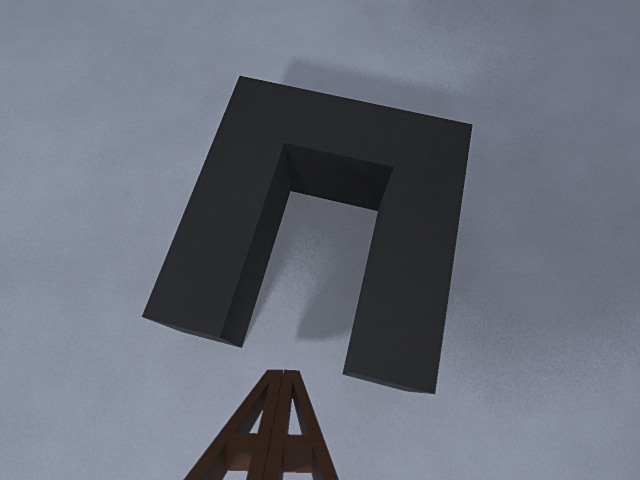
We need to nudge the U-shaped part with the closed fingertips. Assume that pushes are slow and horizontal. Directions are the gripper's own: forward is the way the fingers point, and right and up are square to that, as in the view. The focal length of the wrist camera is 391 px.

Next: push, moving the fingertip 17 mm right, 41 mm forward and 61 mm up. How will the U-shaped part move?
It slides along with almost no turn.
